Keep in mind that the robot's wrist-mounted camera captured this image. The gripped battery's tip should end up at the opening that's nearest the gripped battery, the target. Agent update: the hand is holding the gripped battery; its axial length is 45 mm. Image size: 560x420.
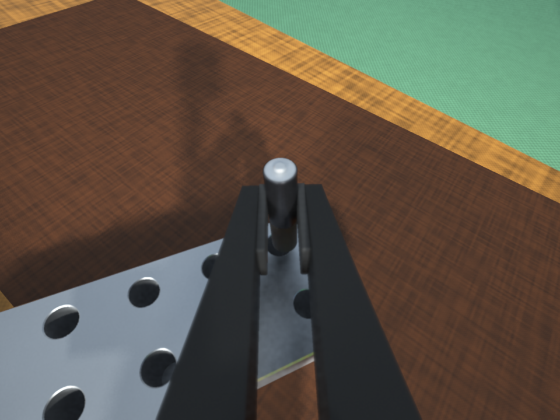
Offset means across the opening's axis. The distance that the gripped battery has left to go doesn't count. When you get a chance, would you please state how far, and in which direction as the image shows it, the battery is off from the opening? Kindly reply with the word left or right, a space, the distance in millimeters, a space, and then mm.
right 2 mm
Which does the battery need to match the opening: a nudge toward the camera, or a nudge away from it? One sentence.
It needs a nudge away from the camera.
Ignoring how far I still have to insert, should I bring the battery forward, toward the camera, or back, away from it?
I should bring it back.
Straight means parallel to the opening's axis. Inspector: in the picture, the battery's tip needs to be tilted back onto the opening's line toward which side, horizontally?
Left
